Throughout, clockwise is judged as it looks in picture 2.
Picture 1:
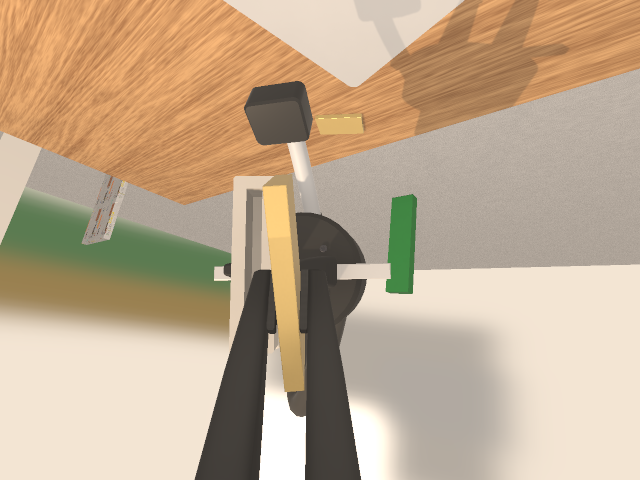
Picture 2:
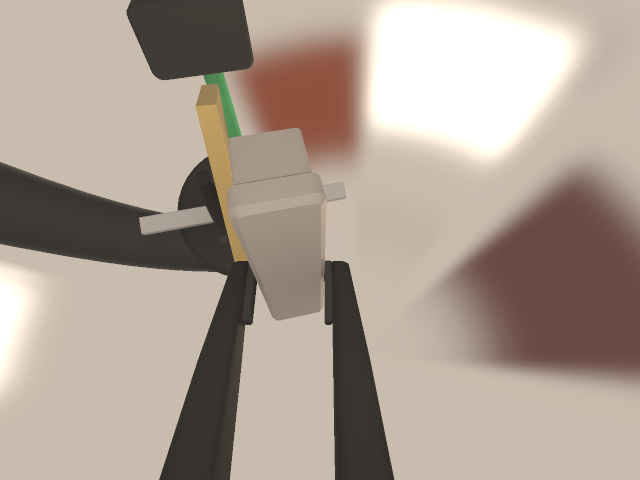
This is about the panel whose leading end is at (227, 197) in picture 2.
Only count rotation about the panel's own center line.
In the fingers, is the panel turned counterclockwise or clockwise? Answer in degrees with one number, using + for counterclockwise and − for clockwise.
-3

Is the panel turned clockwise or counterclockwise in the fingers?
clockwise
